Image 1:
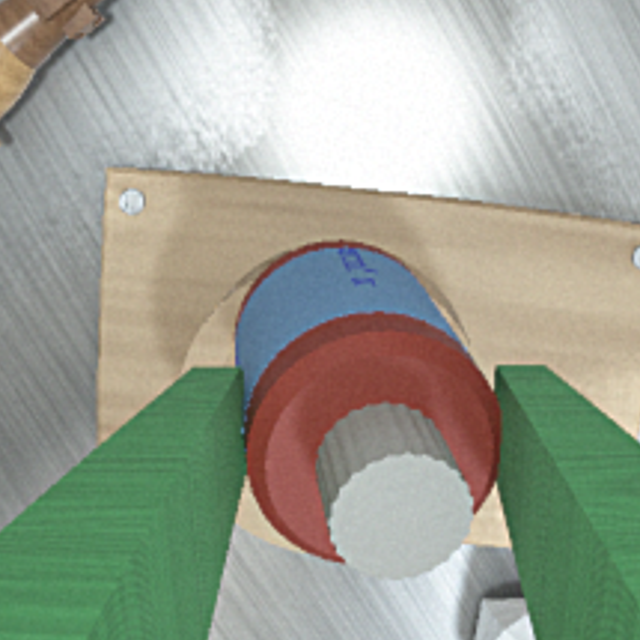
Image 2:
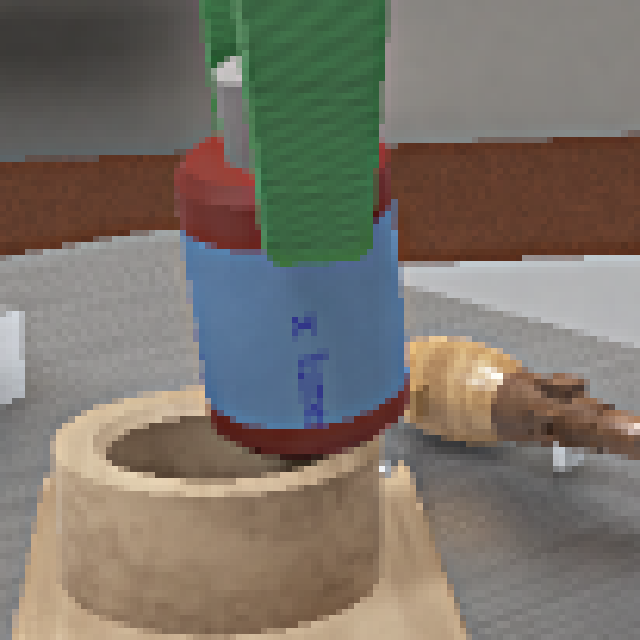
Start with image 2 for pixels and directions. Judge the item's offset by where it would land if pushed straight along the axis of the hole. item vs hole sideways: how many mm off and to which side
14 mm, right

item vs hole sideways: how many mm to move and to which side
14 mm, left

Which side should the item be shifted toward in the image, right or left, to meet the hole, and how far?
Left, 14 mm

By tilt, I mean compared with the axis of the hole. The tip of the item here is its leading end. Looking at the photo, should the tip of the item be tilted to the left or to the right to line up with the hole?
To the left.

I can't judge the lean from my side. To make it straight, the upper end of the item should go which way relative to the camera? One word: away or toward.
away

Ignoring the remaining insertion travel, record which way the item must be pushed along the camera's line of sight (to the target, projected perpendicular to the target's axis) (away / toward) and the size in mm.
Toward, 1 mm

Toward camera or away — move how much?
1 mm toward the camera.
